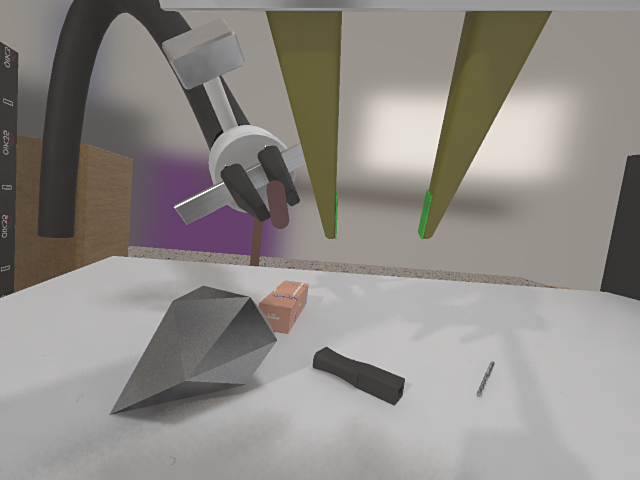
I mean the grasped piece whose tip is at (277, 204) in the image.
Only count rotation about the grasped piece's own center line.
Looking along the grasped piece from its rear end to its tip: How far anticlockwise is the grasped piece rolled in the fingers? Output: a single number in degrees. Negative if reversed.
19

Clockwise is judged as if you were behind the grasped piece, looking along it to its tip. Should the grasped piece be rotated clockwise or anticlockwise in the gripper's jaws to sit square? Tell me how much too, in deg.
19° clockwise

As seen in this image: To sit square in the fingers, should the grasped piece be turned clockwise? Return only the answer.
no

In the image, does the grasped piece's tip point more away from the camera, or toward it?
toward

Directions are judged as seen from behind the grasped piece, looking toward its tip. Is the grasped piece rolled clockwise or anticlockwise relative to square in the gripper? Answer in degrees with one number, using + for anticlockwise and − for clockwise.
19
